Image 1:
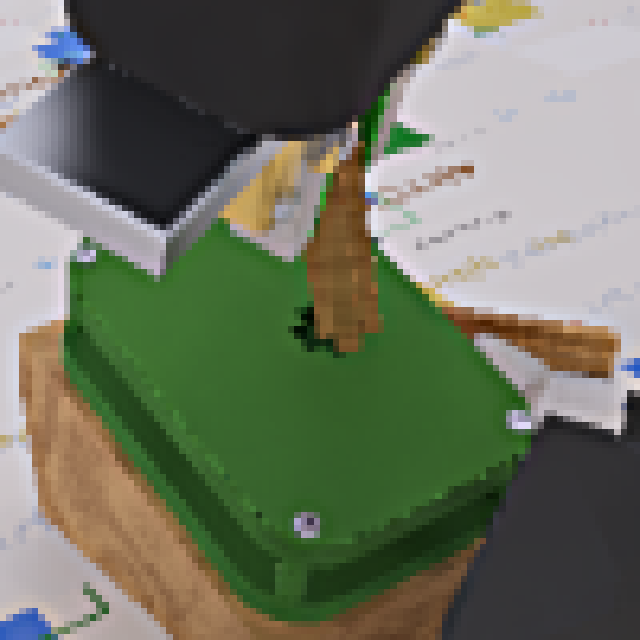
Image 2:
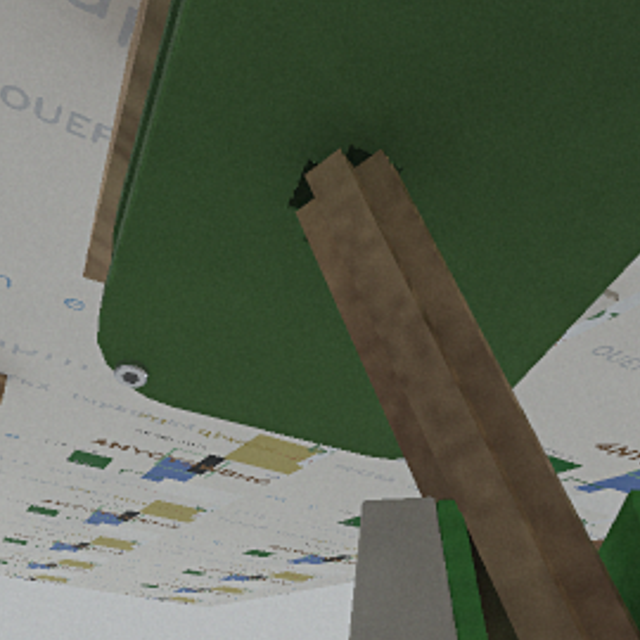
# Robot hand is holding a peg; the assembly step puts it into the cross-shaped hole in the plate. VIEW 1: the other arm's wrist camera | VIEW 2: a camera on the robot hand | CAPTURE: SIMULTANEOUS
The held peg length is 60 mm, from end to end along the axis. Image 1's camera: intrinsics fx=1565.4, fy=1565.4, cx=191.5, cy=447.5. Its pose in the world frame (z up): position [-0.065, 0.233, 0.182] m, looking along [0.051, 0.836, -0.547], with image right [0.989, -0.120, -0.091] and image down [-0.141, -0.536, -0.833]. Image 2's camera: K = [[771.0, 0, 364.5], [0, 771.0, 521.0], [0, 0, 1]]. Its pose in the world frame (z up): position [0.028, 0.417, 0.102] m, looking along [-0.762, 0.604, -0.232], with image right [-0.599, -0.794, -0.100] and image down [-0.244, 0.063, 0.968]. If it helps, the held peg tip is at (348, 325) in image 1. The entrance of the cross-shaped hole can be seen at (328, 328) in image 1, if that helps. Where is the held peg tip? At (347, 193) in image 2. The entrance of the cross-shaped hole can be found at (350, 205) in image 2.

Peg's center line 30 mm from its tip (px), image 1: (333, 218)
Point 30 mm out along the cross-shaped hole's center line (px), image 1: (362, 196)
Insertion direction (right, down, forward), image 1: [-0.11, 0.63, 0.77]
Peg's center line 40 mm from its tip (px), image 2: (514, 537)
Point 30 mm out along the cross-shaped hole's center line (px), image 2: (368, 426)
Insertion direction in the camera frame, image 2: [-0.06, -0.85, 0.53]
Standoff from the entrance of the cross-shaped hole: 2.5 mm
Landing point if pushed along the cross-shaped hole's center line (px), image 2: (346, 178)
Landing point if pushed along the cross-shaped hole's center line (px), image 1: (346, 335)
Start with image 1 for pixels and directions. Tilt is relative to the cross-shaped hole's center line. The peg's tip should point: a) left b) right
a
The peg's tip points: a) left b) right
b
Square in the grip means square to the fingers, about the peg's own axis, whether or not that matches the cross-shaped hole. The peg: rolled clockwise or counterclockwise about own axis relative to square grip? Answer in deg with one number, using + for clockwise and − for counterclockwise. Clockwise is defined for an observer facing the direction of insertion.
-31
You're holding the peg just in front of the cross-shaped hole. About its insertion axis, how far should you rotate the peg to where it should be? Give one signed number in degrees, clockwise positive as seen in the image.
-33°
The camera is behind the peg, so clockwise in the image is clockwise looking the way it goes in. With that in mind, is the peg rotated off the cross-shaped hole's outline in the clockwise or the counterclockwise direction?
It's rotated off in the clockwise direction.
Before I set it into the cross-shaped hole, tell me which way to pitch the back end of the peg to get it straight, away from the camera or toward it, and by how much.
Away from the camera by 14°
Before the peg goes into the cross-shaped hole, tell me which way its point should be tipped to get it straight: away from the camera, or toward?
Toward
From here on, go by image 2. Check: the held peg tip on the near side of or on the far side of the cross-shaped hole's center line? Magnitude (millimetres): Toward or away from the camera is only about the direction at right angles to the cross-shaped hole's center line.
Near side, 3.2 mm
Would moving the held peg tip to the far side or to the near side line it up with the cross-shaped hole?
Far side
